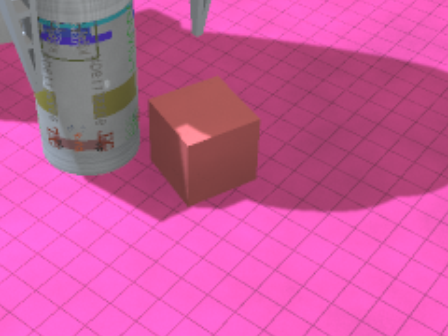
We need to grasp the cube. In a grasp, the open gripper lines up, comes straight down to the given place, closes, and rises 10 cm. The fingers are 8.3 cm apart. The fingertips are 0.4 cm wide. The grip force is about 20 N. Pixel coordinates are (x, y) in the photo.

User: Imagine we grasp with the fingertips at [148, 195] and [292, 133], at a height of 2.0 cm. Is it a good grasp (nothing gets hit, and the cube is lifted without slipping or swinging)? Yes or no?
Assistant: Yes
